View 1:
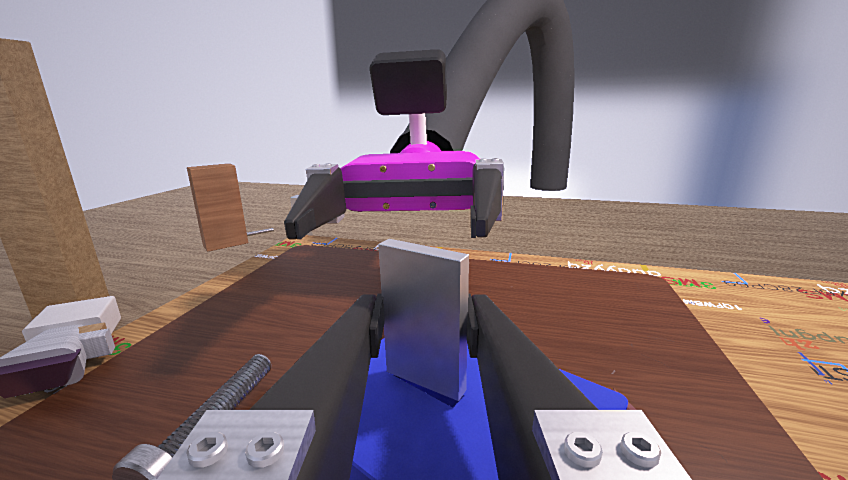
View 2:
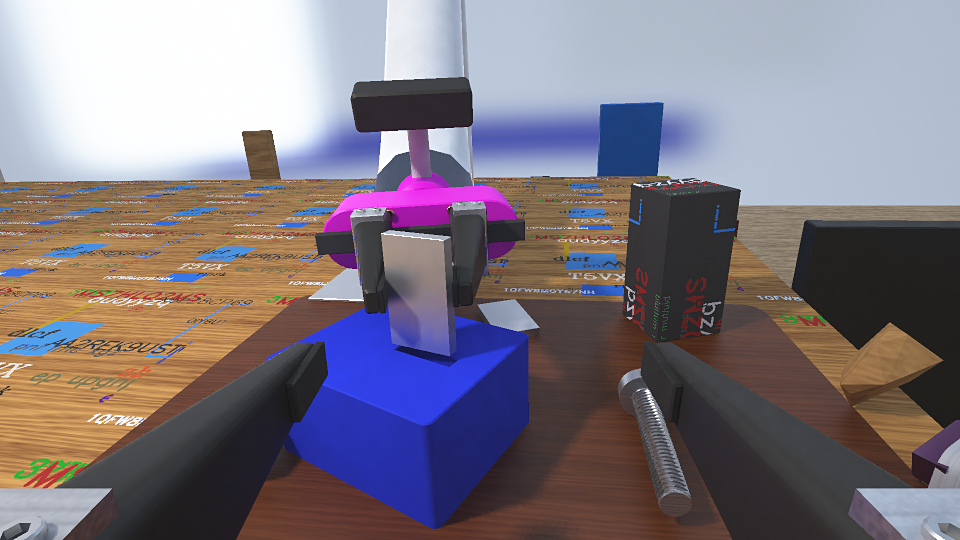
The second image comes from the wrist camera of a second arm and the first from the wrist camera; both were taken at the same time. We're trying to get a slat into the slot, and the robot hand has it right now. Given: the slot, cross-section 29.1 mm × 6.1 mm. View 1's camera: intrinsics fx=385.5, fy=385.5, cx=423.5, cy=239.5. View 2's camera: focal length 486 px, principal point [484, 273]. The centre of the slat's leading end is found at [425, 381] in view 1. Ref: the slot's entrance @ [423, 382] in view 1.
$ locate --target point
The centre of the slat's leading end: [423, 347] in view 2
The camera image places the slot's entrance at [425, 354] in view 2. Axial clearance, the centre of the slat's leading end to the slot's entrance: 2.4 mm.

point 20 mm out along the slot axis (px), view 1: [422, 334]
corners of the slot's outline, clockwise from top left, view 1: [387, 370], [398, 362], [462, 395], [452, 406]
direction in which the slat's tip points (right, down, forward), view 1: [0.02, 0.94, 0.34]
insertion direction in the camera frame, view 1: [0.01, 0.94, 0.33]
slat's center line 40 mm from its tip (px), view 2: [417, 257]
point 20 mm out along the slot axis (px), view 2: [421, 311]
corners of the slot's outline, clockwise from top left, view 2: [394, 349], [404, 343], [457, 359], [448, 366]
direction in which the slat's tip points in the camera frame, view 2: [0.03, 0.94, 0.34]
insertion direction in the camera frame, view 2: [0.04, 0.94, 0.35]
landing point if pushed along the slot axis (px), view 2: [424, 352]
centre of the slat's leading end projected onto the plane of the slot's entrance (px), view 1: [425, 386]
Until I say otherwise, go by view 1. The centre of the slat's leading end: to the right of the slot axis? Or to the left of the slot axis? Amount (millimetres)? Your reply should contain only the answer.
right, 0.6 mm
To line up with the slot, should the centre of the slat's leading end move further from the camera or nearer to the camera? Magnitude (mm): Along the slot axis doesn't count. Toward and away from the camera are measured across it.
further, 2.0 mm
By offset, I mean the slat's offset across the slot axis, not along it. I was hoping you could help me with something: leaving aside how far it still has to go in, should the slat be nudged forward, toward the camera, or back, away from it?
back
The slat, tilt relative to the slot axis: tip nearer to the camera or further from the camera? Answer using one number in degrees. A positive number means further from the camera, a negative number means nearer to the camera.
1
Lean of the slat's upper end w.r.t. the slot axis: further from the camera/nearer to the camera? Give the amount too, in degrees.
nearer, 1°
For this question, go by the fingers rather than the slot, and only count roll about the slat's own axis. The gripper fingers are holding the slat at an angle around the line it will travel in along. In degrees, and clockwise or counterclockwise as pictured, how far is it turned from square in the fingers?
31 degrees, clockwise
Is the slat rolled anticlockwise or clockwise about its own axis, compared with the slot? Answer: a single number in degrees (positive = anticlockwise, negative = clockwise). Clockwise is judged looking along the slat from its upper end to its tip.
7
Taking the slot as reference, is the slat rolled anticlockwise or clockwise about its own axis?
anticlockwise
